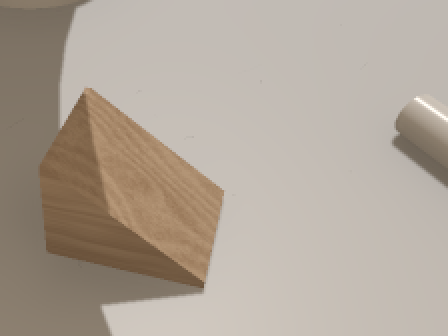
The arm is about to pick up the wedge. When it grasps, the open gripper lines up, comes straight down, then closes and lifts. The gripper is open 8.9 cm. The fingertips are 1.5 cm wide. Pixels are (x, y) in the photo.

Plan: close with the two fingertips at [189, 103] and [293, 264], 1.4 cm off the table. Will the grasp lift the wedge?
No.
